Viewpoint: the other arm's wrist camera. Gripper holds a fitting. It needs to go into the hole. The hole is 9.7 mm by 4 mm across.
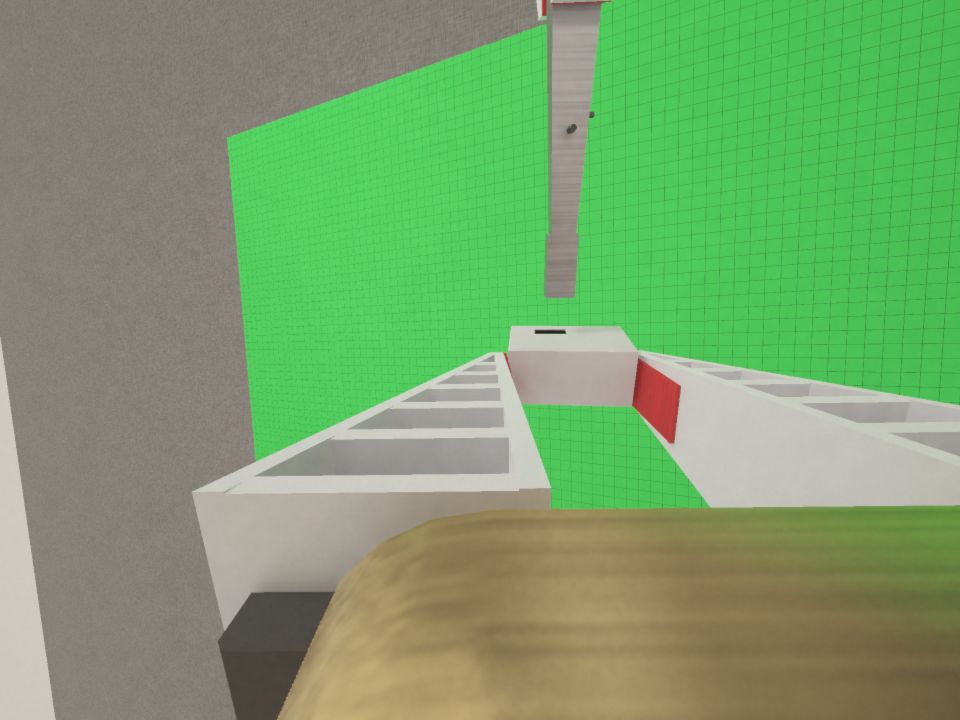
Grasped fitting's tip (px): [558, 297]
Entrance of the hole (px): [550, 331]
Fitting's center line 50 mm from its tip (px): [568, 114]
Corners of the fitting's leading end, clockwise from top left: [544, 296], [571, 295], [574, 297], [546, 298]
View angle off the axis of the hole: 72°
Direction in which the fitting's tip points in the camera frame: [0.02, 0.93, 0.36]
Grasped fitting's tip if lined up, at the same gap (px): [551, 297]
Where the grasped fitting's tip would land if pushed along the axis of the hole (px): [557, 331]

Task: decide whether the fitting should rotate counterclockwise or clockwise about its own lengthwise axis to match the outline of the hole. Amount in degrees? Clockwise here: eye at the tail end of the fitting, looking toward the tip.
Clockwise, 9°

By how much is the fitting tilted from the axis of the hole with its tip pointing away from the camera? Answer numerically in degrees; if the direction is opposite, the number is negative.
-1

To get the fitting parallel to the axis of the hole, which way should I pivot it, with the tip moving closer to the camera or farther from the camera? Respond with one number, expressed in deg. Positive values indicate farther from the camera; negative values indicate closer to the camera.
+1

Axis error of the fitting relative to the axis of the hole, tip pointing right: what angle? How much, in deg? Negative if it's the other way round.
0

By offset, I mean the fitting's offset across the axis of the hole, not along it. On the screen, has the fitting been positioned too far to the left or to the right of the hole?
It has been positioned too far to the right.

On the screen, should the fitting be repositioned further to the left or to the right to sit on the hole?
It should be repositioned further to the left.
